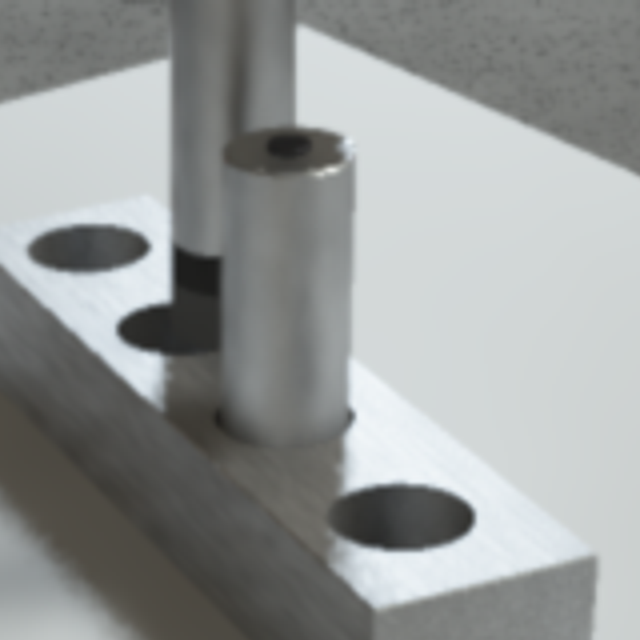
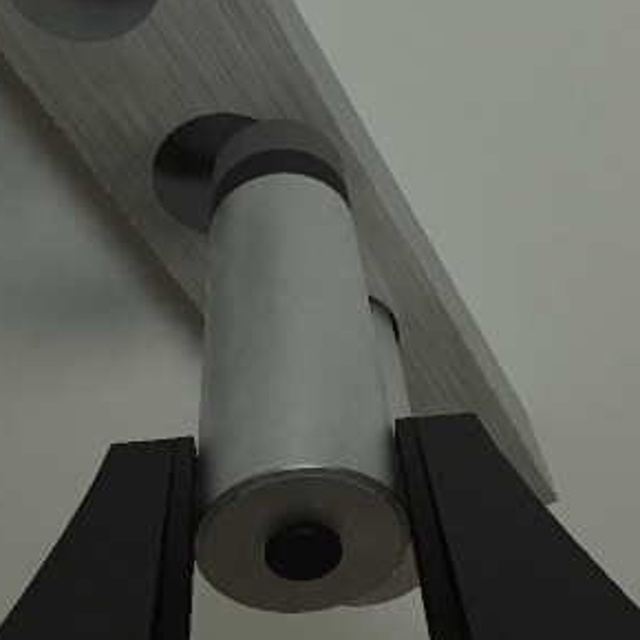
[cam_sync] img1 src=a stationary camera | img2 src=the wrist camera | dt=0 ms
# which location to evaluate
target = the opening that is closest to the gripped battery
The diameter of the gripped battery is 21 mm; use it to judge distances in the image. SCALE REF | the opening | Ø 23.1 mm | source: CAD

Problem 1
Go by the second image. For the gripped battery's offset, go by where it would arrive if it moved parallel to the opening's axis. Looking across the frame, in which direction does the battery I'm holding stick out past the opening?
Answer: To the right.

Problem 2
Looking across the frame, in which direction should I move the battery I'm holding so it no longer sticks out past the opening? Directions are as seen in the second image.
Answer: To the left.

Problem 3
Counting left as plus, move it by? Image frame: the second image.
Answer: 8.7 mm
